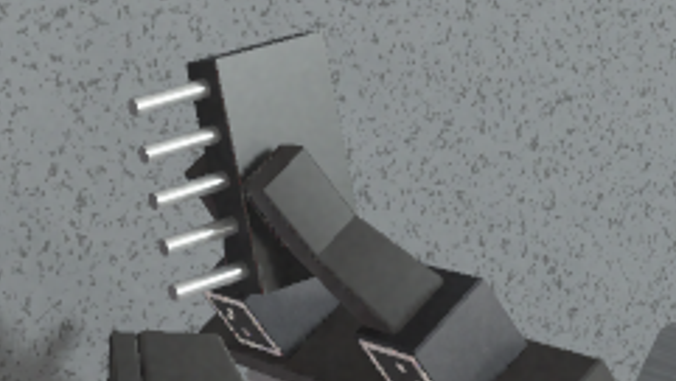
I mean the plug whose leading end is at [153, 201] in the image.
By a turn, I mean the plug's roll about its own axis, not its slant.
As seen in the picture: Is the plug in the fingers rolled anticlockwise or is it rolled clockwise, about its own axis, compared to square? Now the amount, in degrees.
Anticlockwise, 7 degrees
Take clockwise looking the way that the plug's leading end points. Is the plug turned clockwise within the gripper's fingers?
Yes
